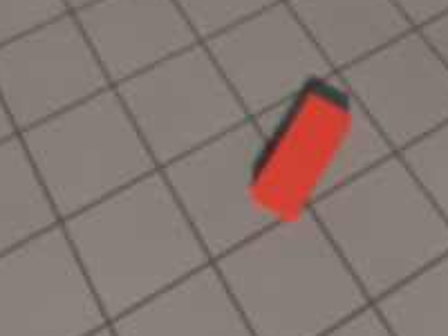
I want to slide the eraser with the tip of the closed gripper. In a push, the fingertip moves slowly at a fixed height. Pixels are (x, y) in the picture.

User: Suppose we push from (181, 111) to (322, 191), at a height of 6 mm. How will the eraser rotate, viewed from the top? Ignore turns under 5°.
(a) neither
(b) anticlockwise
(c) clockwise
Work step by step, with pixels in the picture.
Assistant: In the picture, it goes mostly right.
The center of mass is at (302, 157).
The push's line passes below the center of mass.
Pushing right, below the center of mass, turns it counterclockwise.
Answer: b
